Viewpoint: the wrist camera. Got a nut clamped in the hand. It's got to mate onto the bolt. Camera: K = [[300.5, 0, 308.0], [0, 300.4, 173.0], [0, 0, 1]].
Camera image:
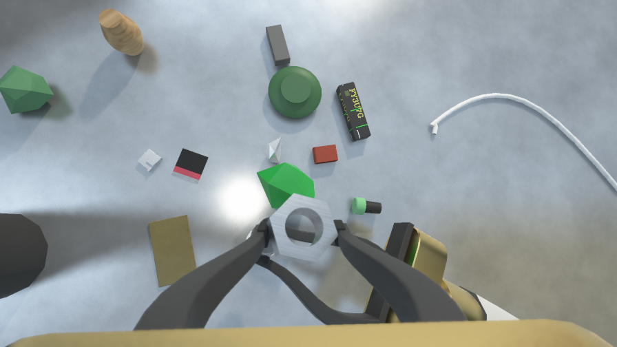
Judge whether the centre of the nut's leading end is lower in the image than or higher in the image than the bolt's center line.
Higher

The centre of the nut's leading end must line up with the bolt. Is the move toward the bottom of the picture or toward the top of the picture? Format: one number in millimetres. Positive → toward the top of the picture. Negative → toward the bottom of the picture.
-2.5

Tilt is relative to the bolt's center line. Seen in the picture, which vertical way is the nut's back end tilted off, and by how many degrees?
Up, 4°

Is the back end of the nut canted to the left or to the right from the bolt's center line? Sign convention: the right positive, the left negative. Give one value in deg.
2
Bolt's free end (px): (267,237)
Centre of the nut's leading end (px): (297,231)
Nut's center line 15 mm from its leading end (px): (303,227)
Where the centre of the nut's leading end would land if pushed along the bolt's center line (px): (294,233)
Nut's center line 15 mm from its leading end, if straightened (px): (302,229)
